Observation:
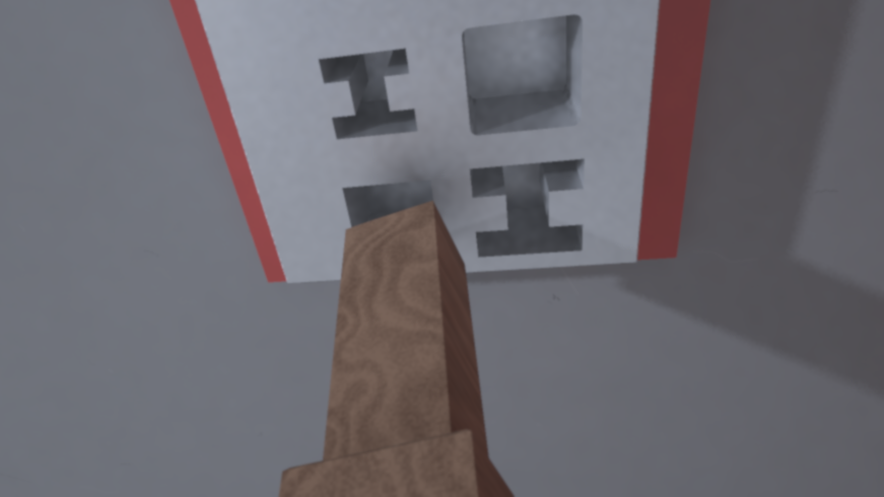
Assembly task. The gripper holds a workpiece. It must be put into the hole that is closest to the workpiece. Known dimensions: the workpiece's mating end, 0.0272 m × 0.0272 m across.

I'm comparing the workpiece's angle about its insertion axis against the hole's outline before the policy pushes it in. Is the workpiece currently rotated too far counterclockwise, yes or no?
Yes.
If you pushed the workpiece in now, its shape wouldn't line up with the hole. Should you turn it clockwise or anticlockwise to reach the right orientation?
Turn it clockwise.
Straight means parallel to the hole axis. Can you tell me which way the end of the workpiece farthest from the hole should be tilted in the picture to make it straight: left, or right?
Left
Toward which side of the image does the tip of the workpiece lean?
Left
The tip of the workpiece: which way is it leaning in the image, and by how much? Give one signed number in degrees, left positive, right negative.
6°
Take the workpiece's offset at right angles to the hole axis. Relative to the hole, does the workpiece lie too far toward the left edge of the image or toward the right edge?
It lies too far toward the right edge.
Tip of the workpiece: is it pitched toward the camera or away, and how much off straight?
Toward, 7°
